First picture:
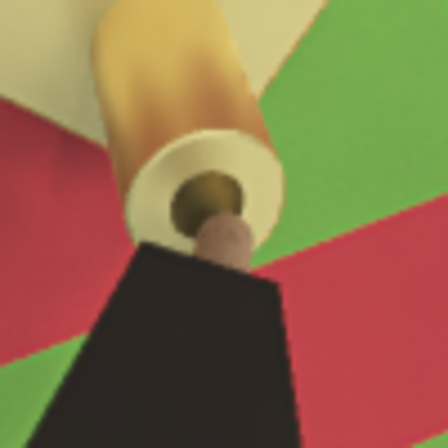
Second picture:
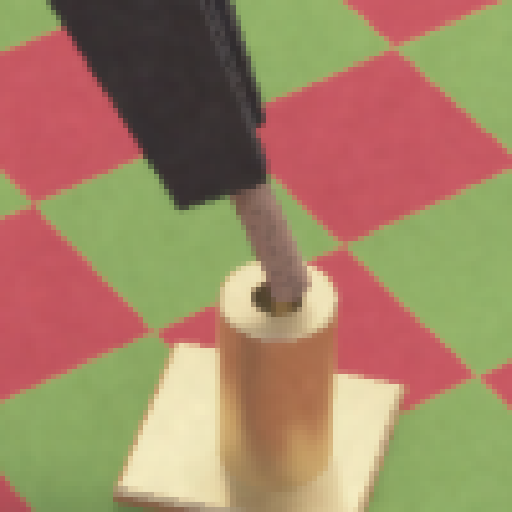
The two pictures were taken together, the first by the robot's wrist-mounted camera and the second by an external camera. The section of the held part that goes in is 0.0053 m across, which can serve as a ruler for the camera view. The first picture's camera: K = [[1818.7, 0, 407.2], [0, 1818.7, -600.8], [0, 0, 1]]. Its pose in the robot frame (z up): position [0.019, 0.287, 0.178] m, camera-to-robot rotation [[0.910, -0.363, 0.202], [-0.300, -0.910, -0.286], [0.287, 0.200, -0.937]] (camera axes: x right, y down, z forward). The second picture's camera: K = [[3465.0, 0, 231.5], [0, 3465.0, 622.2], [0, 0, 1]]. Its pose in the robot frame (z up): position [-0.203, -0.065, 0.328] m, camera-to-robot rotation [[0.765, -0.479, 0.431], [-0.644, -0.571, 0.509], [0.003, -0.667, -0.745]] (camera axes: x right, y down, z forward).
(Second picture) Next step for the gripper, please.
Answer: Tilt the held part's rear end 19.9 deg to the right and 4.9 deg toward the viewer, pivoting on its leading end. Move the held part 1.9 mm to the left and 1.4 mm away from the viewer. Then slide it straight in.
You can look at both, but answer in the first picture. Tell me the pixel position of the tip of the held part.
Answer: (225, 240)
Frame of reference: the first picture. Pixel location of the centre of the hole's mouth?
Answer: (207, 205)
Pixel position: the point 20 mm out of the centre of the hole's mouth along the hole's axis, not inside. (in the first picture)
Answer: (251, 355)
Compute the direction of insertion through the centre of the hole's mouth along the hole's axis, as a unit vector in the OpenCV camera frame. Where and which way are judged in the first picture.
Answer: [-0.29, -0.20, 0.94]
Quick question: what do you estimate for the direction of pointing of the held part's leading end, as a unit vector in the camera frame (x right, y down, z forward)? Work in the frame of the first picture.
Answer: [0.00, 0.00, 1.00]
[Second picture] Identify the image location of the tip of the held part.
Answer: (293, 290)
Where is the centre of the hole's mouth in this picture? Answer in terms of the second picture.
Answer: (277, 297)
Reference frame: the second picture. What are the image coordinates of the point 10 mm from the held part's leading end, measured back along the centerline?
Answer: (266, 228)
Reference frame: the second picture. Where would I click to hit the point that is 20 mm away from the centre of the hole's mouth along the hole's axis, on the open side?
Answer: (279, 176)
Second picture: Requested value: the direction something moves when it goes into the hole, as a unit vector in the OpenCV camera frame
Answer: [0.00, 0.67, 0.75]
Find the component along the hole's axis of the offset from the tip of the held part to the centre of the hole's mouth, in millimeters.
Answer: 2.6 mm
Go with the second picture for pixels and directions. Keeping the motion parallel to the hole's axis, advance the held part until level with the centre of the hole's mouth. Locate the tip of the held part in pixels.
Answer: (292, 305)
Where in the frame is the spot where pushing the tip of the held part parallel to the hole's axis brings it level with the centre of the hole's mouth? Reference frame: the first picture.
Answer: (220, 222)
